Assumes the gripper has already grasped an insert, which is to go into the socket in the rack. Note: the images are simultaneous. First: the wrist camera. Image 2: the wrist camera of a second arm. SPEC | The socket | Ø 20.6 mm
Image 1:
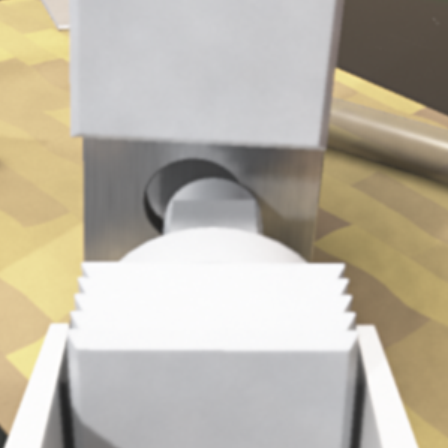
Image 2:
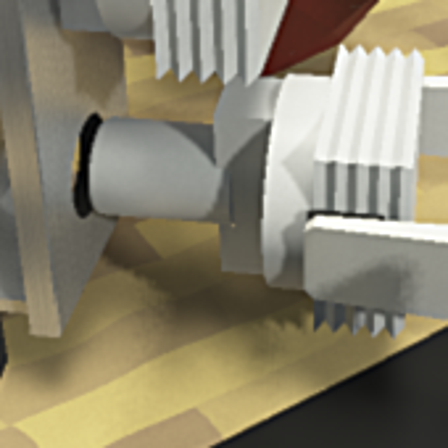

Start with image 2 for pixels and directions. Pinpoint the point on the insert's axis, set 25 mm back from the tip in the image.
(223, 174)
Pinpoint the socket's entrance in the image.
(89, 165)
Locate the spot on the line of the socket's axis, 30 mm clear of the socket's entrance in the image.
(236, 177)
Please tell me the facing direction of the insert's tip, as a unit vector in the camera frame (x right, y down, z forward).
[-0.99, -0.07, 0.08]
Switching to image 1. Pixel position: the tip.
(213, 218)
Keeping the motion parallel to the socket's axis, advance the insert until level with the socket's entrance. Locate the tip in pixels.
(213, 214)
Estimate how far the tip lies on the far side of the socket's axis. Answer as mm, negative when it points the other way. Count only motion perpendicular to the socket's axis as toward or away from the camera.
3
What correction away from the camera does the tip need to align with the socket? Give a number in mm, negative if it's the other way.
-3
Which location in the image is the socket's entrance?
(194, 203)
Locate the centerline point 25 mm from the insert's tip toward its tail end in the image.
(212, 290)
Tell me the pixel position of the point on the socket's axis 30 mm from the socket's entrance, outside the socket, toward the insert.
(190, 290)
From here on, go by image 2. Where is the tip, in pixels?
(104, 164)
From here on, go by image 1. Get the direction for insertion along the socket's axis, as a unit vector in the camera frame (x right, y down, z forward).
[0.00, -0.41, 0.91]
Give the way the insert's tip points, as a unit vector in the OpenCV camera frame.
[0.00, -0.41, 0.91]
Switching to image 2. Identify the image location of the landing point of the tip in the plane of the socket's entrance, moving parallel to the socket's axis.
(97, 163)
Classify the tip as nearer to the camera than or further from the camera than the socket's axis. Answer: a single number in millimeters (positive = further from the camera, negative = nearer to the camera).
5
